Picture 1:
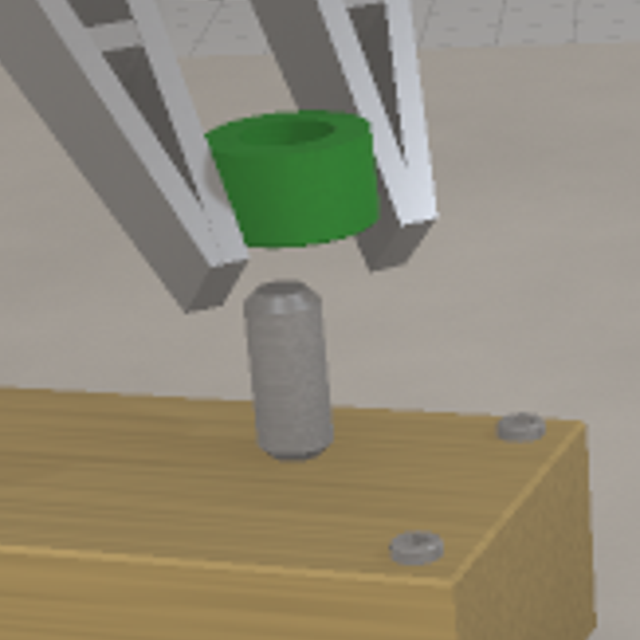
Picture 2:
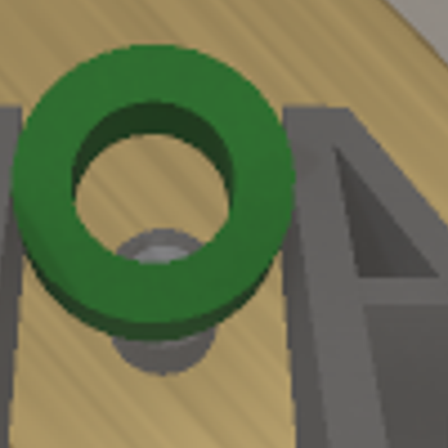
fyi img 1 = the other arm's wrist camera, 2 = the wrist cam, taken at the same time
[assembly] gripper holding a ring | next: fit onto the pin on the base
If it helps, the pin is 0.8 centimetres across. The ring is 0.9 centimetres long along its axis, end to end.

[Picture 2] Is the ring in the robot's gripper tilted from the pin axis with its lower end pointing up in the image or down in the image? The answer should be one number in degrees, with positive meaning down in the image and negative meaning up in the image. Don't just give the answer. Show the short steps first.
Lower end at (151, 209)
10 mm back along its center line: (153, 178)
If it were straight, that would be at (151, 177)
The difference has a component of 0.9 px down in the image
At about 16.85 px/mm, that's 0.9 / 16.85 = 0.1 mm
Its back end leans asin(0.1 / 10) = 1° that way, so its lower end points up in the image
Answer: -1
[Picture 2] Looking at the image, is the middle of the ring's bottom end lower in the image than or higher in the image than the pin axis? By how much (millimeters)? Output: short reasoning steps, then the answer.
Lower end at (151, 209), pin at (163, 284)
Gap along the axis ≈ 7.3 mm
Pushed straight on, it lands at (151, 230)
Its miss has a component of 53.8 px up in the image
Scale that way ≈ 15.11 px/mm
Offset = 53.8 / 15.11 = 3.6 mm
Answer: higher, 3.6 mm
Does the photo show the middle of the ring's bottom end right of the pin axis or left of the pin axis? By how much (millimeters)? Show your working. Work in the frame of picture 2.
Lower end at (151, 209), pin at (163, 284)
Gap along the axis ≈ 7.3 mm
Pushed straight on, it lands at (151, 230)
Its miss has a component of 12.1 px left
Scale that way ≈ 15.29 px/mm
Offset = 12.1 / 15.29 = 0.8 mm
Answer: left, 0.8 mm
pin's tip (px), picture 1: (280, 288)
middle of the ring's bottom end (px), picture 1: (296, 224)
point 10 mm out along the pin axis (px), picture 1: (271, 191)
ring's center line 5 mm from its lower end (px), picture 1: (291, 174)
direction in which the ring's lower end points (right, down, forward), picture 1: [0.07, 0.88, 0.47]
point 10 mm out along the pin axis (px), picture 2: (164, 259)
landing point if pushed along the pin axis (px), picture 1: (303, 295)
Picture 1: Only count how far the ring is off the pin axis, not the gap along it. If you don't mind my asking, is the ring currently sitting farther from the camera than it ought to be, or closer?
closer
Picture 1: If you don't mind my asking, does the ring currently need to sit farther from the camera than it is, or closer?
farther
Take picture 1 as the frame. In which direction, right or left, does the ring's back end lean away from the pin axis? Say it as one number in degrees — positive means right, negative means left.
-1
